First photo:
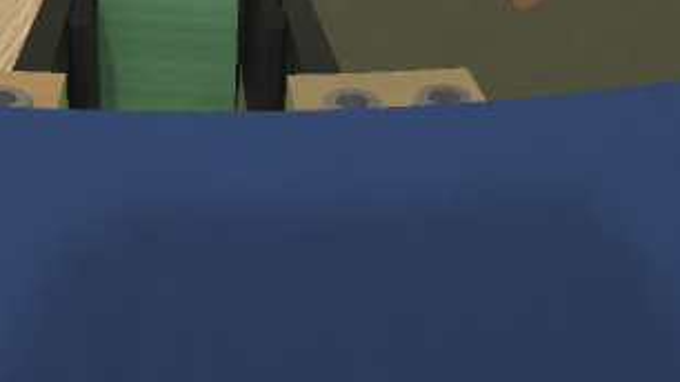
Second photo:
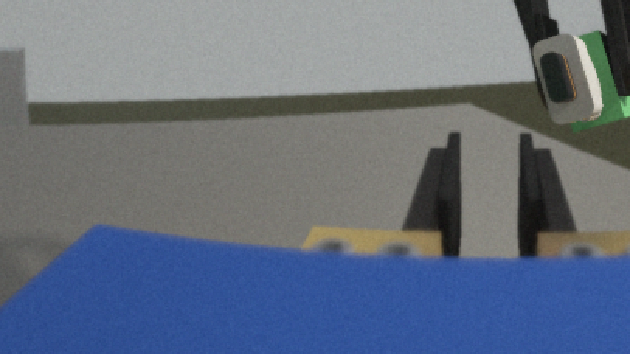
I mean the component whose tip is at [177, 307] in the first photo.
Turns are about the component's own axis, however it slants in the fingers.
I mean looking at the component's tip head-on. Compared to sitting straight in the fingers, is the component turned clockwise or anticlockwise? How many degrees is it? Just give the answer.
anticlockwise, 6°
